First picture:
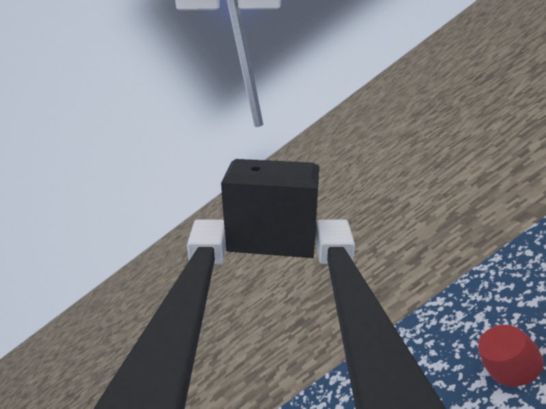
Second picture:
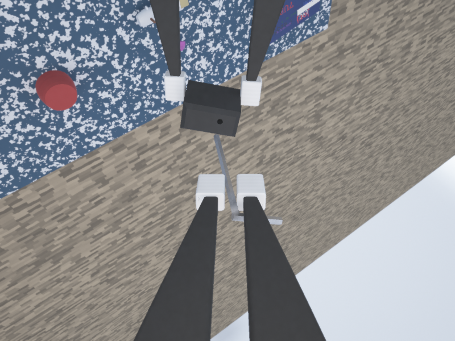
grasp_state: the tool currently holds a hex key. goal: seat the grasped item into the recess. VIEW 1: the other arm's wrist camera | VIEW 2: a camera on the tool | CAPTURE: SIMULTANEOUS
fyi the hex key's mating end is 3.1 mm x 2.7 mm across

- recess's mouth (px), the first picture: (255, 168)
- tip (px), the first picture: (258, 125)
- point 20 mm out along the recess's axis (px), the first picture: (253, 107)
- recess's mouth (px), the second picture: (219, 121)
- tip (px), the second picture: (216, 136)
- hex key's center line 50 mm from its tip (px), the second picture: (235, 211)
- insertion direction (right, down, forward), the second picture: [0.01, -0.62, 0.78]
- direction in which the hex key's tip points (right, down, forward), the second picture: [-0.17, -0.64, 0.75]
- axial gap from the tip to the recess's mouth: 15 mm
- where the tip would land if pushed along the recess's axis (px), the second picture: (217, 121)
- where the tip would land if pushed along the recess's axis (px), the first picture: (259, 169)

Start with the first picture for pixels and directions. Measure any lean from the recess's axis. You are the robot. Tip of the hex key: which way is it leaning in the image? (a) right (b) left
a

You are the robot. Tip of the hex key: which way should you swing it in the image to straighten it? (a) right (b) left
b

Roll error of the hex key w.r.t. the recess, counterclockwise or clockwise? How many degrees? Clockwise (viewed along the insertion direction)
Can't tell exactly from this view: somewhere between 25° clockwise and 20° counterclockwise. I'd look again from closer, or from another side.

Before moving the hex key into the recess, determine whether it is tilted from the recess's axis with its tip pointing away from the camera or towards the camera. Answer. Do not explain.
towards

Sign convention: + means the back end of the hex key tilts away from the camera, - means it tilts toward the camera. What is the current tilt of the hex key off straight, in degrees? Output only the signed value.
+2

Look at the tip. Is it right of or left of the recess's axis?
right

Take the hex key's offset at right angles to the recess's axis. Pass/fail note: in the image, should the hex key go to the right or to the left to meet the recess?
To the left

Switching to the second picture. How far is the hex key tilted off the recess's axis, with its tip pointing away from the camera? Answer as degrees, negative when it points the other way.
-1
